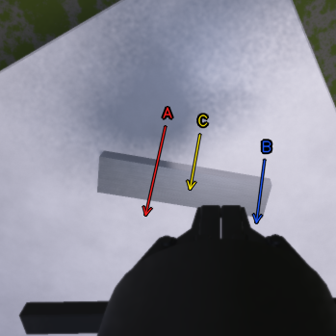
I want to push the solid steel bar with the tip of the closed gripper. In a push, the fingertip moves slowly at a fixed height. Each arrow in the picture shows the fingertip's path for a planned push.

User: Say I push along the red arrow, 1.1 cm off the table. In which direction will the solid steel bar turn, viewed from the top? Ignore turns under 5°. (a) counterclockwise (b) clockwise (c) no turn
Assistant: a
